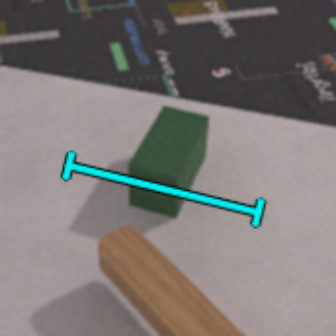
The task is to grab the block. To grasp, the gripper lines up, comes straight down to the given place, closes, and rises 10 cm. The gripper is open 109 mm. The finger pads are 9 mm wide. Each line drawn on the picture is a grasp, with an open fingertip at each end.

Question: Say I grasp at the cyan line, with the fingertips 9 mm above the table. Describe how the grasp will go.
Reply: It's held firmly, and lifts cleanly.
